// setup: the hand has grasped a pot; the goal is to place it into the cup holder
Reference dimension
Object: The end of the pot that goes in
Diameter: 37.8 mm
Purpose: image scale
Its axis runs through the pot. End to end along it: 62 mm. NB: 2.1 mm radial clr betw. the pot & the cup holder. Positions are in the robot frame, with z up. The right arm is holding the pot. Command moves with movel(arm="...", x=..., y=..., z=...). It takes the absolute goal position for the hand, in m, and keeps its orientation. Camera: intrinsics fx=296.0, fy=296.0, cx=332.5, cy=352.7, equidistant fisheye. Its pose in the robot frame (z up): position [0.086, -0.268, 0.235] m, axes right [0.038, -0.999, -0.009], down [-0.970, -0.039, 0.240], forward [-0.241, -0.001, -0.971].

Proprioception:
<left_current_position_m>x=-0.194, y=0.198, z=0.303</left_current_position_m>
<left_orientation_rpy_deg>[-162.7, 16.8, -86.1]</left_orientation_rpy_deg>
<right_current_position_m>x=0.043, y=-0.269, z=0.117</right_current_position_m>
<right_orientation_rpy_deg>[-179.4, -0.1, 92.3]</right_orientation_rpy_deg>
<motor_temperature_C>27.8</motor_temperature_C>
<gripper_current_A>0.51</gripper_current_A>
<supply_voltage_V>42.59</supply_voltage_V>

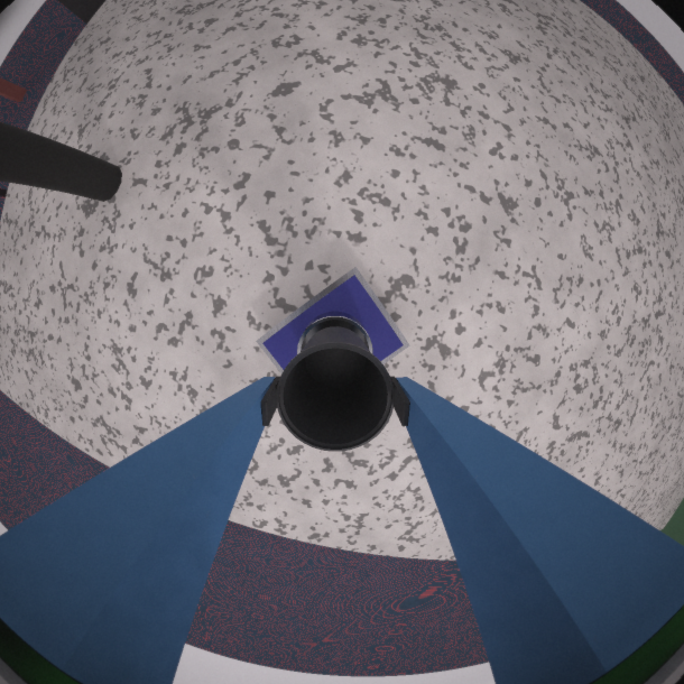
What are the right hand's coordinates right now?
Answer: x=0.043, y=-0.269, z=0.117
